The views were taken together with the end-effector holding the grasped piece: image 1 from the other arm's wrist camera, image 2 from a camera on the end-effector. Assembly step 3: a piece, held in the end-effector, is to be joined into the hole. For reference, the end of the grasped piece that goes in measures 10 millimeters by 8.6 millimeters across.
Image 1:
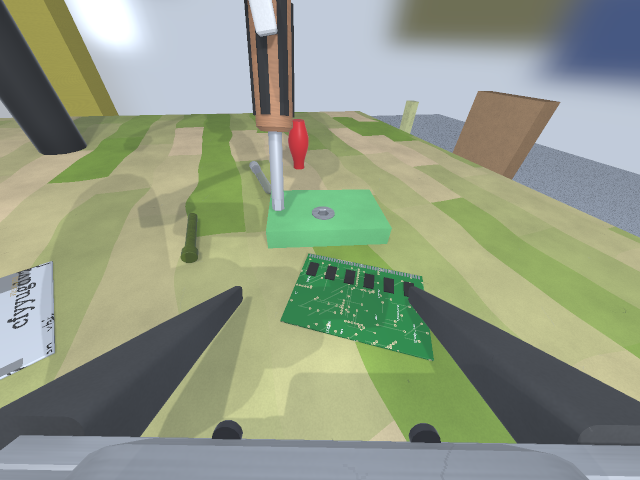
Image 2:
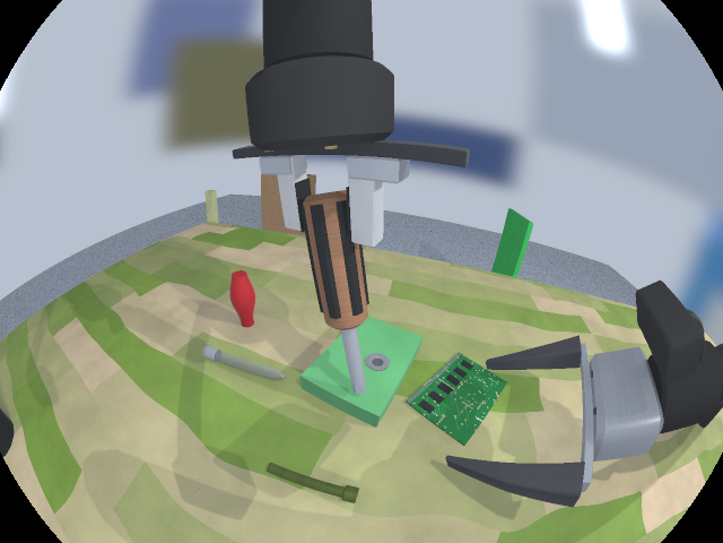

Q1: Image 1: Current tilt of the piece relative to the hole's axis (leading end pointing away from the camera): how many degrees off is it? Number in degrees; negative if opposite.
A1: -14

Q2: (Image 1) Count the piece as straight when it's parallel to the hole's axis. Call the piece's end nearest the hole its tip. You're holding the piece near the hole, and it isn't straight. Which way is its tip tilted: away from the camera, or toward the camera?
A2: toward

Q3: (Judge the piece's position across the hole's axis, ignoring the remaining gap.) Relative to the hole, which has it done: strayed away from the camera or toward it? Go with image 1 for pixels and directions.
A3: toward

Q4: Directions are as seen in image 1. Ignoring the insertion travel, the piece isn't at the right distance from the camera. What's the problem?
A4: It's too close to the camera.
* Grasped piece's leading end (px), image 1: x=278, y=209
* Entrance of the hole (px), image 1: x=323, y=212
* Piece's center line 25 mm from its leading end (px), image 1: x=277, y=179
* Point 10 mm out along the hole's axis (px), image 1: x=323, y=202
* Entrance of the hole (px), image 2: x=377, y=361
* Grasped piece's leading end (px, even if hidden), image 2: x=359, y=390
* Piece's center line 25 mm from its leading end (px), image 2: x=355, y=364
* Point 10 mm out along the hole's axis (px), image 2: x=379, y=353
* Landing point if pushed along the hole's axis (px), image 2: x=359, y=394
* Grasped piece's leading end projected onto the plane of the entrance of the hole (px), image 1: x=278, y=215

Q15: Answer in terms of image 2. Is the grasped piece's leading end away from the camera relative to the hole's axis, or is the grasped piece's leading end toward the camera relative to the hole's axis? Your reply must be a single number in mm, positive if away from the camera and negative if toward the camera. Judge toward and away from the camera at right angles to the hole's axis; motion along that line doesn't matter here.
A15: -38

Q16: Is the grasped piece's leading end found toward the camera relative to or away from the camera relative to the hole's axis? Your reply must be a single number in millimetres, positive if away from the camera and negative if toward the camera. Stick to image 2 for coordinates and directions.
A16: -38
